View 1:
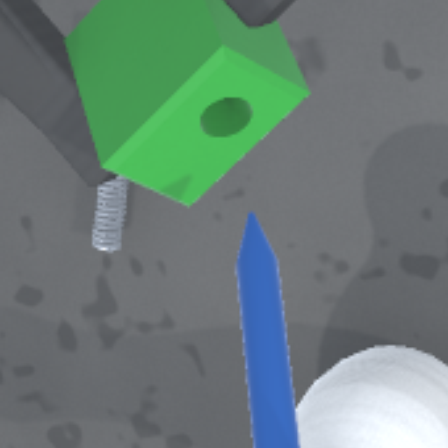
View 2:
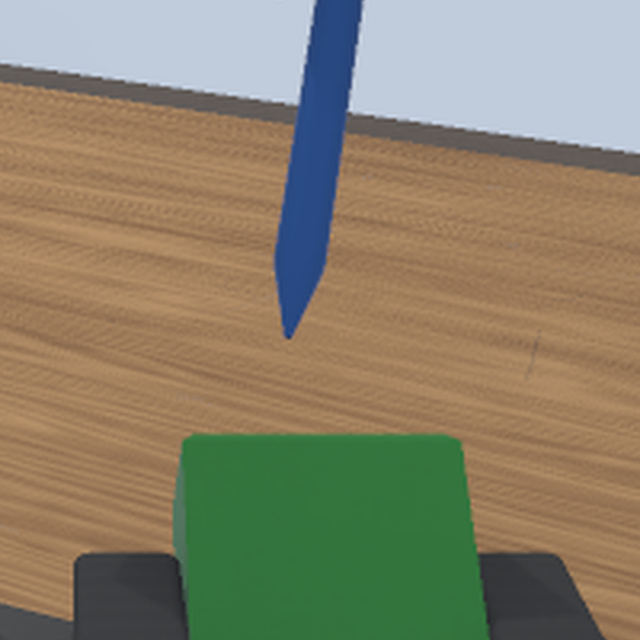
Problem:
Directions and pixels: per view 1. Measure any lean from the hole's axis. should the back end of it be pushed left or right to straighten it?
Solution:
right
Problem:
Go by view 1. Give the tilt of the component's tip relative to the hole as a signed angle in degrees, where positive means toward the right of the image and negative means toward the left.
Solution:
+12°
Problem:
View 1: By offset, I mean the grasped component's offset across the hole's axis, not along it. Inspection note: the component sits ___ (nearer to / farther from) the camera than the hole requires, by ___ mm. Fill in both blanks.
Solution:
Farther from, 2.8 mm
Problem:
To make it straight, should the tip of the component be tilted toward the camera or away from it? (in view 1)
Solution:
The tip should be tilted 3° away from the camera.
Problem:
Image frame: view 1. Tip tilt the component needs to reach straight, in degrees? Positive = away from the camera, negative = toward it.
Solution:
+3°
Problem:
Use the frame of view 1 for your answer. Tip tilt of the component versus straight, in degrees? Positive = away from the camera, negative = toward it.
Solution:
-3°
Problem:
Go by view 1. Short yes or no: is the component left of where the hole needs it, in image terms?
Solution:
Yes
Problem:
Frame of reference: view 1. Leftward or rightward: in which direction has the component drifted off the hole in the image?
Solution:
Leftward
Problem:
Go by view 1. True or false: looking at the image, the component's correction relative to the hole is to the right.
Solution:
True
